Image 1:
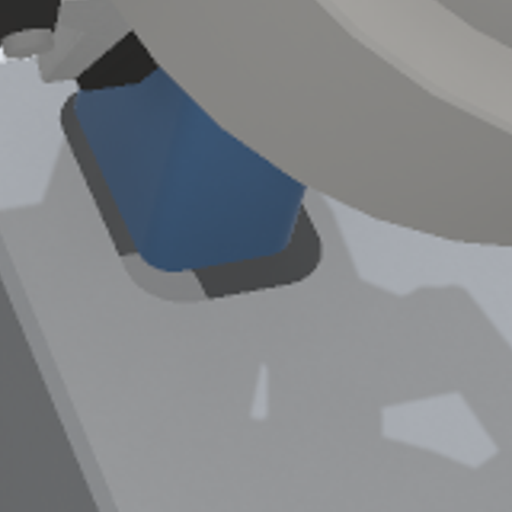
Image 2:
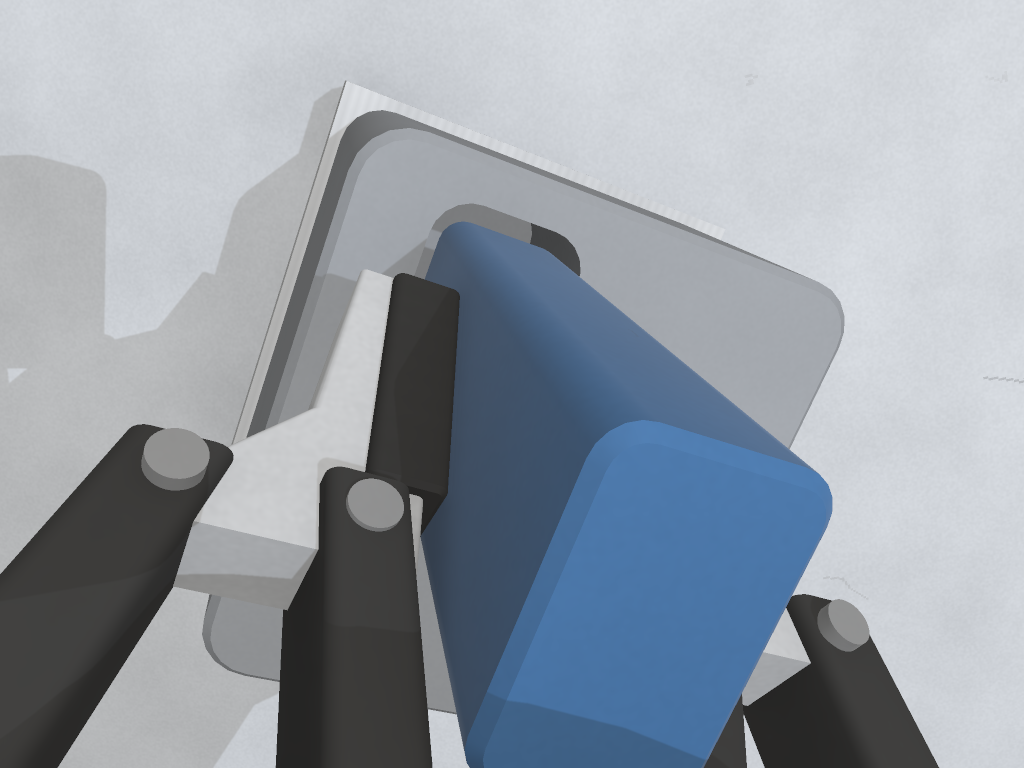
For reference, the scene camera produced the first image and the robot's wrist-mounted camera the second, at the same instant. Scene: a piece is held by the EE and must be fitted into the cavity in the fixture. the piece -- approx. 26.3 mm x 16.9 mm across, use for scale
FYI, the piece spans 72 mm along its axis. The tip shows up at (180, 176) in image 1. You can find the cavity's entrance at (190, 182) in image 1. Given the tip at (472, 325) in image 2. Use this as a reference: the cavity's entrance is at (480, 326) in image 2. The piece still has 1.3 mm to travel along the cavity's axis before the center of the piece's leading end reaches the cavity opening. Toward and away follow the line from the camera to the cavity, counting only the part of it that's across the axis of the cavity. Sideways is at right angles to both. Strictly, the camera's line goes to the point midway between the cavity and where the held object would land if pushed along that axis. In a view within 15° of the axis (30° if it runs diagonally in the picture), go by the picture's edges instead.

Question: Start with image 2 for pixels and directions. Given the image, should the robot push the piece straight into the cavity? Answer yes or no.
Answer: Yes. It's lined up and straight, so slide it straight in.
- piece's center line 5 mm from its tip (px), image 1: (188, 144)
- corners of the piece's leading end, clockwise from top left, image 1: (75, 103), (205, 84), (286, 250), (153, 274)
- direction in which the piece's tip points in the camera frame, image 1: [-0.28, 0.70, 0.66]
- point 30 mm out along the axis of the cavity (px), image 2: (525, 401)
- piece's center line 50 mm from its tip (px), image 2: (563, 484)
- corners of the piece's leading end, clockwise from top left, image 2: (451, 222), (554, 259), (491, 419), (391, 390)
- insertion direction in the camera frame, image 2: [-0.20, -0.33, 0.92]
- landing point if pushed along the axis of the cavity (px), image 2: (470, 322)
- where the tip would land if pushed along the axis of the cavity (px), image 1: (177, 184)

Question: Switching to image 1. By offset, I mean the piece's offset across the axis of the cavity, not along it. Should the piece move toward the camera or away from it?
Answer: away

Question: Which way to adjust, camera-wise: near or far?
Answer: Far.
